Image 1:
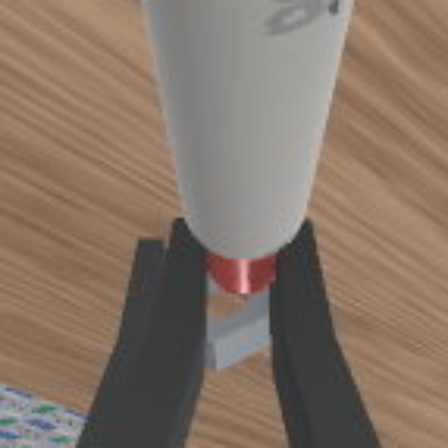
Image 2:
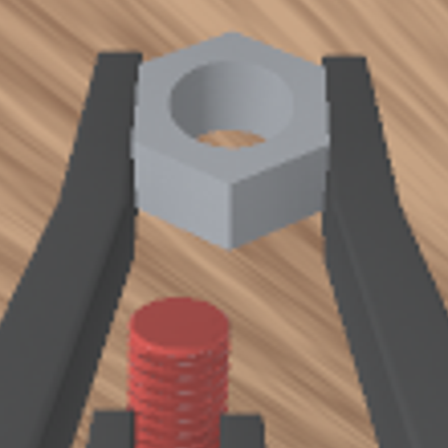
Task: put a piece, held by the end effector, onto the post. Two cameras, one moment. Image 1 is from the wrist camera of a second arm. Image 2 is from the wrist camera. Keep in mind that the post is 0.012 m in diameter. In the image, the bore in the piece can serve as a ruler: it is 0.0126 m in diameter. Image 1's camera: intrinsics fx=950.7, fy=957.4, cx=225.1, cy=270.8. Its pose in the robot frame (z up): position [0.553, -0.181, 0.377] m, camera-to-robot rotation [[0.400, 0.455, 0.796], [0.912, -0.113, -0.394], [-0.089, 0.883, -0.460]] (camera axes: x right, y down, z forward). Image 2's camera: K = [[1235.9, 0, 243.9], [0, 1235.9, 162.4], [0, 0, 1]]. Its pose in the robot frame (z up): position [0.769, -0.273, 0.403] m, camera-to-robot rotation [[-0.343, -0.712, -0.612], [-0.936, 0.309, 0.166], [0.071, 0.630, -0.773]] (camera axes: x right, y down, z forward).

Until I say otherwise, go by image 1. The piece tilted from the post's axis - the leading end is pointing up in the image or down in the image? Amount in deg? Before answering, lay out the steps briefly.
Leading end at (215, 288)
10 mm back along its center line: (218, 319)
If it were straight, that would be at (217, 300)
The difference has a component of 19.5 px down in the image
At about 5.29 px/mm, that's 19.5 / 5.29 = 3.7 mm
Its rear end leans asin(3.7 / 10) = 22° that way, so its leading end points up in the image
Answer: up, 22°
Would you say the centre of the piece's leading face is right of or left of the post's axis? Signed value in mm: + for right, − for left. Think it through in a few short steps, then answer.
Leading end at (215, 288), post at (243, 260)
Gap along the axis ≈ 19.2 mm
Pushed straight on, it lands at (212, 262)
Its miss has a component of 30.9 px left
Scale that way ≈ 6.34 px/mm
Offset = 30.9 / 6.34 = 4.9 mm
Answer: -4.9
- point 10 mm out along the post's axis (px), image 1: (243, 275)
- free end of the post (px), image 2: (179, 322)
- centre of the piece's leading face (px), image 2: (230, 172)
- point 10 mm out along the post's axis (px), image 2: (182, 244)
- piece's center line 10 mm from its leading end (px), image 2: (231, 104)
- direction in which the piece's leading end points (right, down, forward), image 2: [-0.02, 0.69, 0.73]
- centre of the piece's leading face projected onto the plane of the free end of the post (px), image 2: (222, 325)
